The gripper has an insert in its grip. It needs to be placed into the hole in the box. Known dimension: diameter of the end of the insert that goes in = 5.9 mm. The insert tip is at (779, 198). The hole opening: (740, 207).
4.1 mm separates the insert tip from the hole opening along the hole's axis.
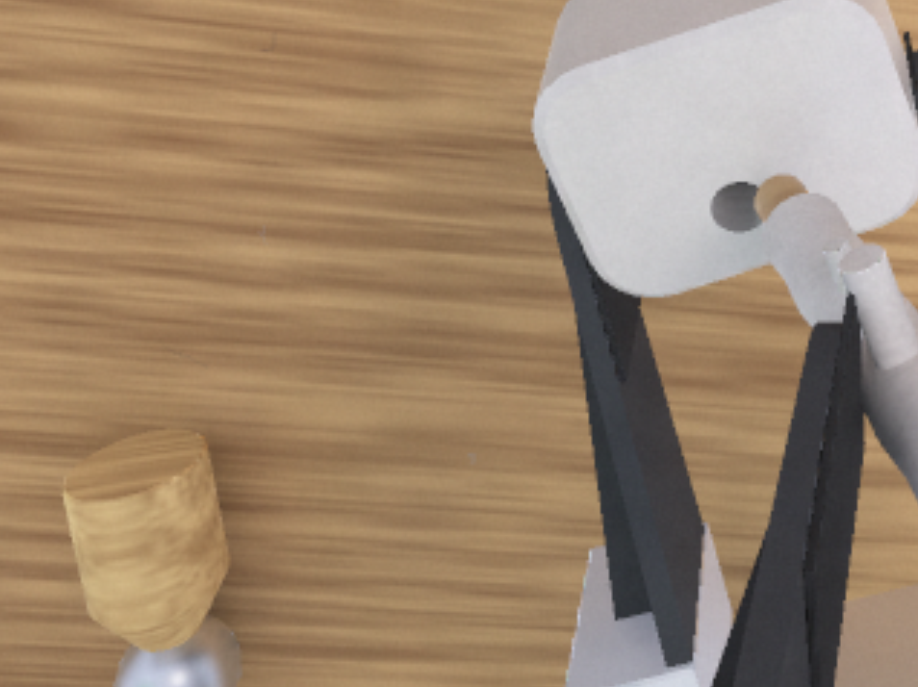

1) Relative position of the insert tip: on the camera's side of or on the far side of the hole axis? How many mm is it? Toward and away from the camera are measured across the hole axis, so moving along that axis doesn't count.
3.6 mm to the camera's side

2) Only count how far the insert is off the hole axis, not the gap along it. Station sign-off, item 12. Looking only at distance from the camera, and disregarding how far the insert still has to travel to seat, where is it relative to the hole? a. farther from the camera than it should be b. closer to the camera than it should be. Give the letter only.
b

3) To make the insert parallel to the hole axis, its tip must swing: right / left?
right

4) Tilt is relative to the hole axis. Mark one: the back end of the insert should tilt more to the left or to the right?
left

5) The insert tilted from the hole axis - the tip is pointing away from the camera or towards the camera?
away

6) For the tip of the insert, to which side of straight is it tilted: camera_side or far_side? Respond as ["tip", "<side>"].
["tip", "far_side"]
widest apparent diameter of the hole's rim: 59 px
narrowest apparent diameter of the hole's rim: 50 px
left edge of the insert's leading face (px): (754, 201)
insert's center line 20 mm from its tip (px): (830, 272)
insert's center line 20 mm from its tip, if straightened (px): (782, 305)
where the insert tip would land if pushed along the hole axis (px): (779, 178)
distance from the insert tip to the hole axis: 5.8 mm
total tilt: 17°
